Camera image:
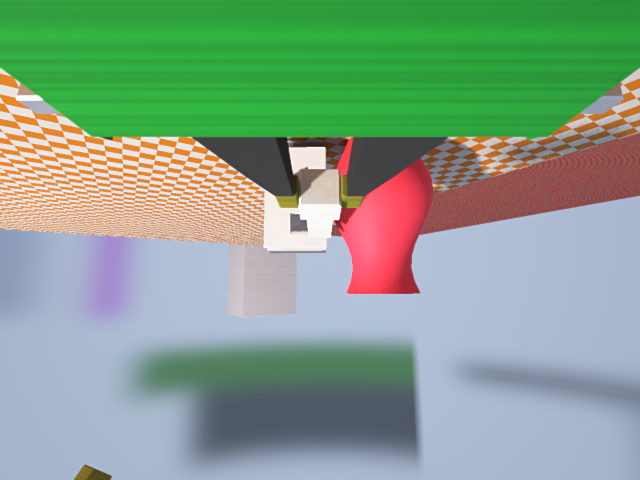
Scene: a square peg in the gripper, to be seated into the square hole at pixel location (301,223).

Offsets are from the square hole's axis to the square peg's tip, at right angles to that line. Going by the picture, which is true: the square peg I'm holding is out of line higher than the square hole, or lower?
lower

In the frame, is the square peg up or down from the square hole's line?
It's down from the line in the frame.

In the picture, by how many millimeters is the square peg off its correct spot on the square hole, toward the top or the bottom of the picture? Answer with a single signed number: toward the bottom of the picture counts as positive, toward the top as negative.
+3.2 mm

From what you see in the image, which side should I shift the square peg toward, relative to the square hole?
The left

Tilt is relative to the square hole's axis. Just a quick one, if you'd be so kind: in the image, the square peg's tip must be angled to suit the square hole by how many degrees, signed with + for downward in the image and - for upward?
-7°

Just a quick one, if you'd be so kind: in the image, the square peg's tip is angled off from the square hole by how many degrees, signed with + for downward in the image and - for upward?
+7°
